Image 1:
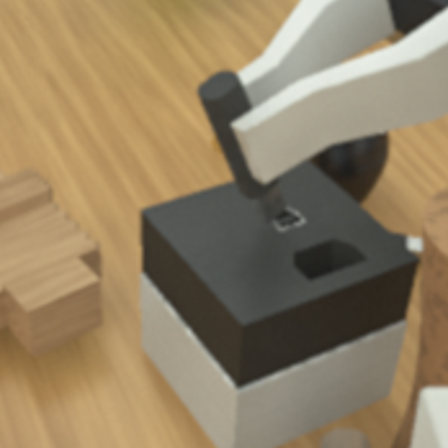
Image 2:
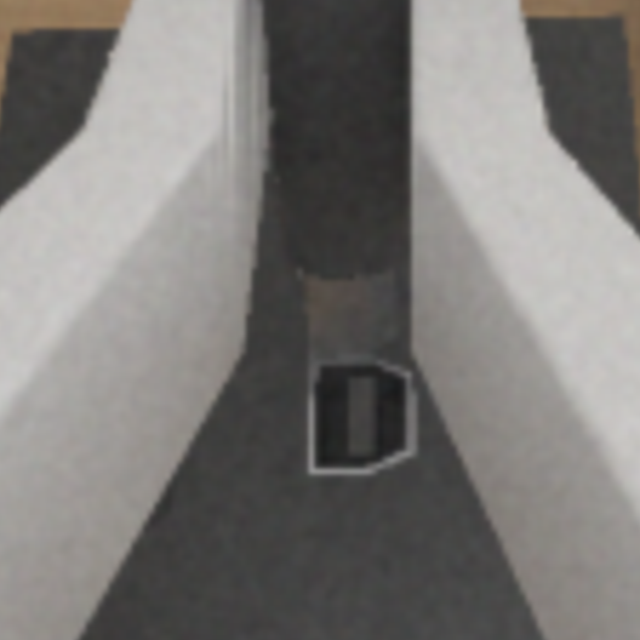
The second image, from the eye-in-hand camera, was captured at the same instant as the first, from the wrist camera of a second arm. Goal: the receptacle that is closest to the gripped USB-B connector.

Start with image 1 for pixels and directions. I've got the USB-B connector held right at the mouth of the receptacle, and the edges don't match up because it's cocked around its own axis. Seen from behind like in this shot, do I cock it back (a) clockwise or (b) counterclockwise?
a
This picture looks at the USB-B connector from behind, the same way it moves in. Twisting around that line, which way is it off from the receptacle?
Counterclockwise.
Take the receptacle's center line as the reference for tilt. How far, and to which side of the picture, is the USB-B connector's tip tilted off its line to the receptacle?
18.5° to the right
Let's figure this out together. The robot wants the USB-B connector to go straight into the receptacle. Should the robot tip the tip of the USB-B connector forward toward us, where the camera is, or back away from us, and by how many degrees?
Forward toward us, 11.3 degrees.
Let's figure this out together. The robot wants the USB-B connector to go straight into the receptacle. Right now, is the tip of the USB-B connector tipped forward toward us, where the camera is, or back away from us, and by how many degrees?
Back away from us, 11.3 degrees.
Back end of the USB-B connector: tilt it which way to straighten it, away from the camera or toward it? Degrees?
Away from the camera, 11.3°
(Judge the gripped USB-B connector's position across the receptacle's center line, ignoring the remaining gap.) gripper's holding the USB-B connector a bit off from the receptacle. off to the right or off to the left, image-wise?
to the left
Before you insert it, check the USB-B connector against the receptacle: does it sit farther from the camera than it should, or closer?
Closer
